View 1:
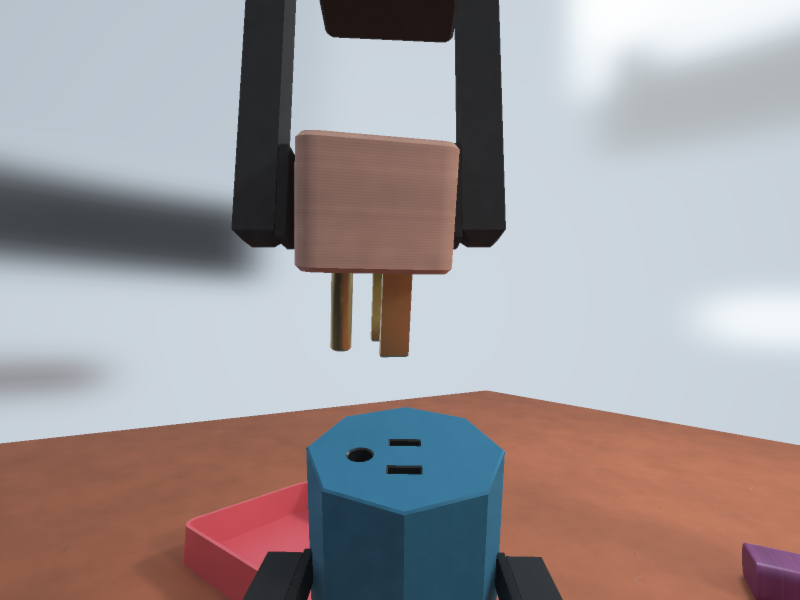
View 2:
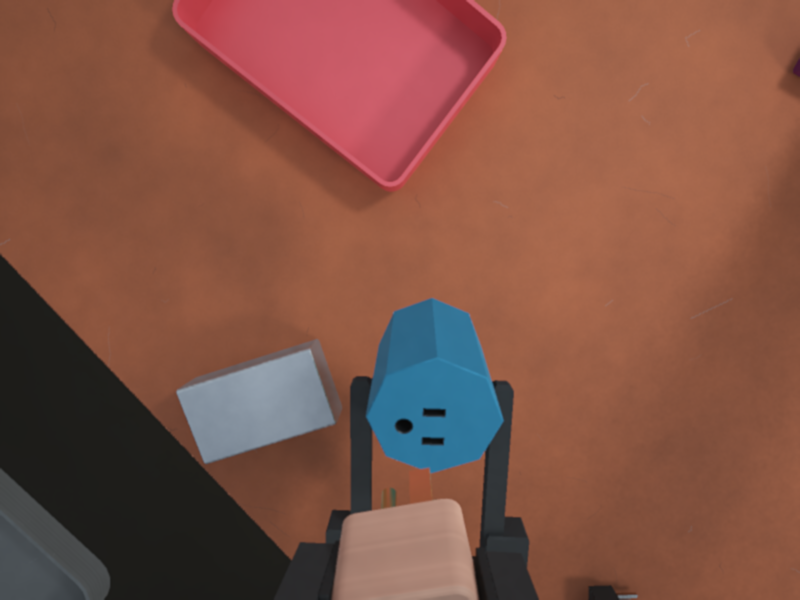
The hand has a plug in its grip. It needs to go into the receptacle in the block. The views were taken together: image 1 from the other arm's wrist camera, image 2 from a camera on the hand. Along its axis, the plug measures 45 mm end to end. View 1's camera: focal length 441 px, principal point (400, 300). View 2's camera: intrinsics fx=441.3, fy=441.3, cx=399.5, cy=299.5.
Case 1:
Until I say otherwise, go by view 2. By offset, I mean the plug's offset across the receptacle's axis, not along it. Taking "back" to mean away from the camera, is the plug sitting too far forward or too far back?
too far back

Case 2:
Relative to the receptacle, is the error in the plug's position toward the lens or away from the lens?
Away from the lens

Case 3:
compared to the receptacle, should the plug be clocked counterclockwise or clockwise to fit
clockwise

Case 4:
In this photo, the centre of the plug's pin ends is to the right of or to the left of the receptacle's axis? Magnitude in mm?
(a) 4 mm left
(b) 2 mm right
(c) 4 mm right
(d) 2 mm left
a

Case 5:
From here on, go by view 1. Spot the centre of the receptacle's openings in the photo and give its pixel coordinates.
(383, 454)

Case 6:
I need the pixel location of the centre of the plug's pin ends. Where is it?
(366, 348)

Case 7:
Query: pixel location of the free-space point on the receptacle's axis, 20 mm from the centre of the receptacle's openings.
(383, 378)

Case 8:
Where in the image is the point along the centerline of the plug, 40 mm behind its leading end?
(372, 168)

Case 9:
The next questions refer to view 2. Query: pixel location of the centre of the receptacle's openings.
(419, 426)

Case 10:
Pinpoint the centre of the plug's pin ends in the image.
(407, 489)

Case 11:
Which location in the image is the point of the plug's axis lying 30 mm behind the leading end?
(409, 578)

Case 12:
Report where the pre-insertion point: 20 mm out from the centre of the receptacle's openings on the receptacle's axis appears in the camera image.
(420, 464)

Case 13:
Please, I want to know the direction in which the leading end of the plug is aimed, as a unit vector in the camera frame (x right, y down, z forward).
[0.00, -0.35, 0.94]

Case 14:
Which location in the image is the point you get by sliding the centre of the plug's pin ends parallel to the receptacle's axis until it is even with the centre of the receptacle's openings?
(409, 432)

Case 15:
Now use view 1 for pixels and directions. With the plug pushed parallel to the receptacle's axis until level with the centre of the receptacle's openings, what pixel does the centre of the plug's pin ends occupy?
(367, 460)
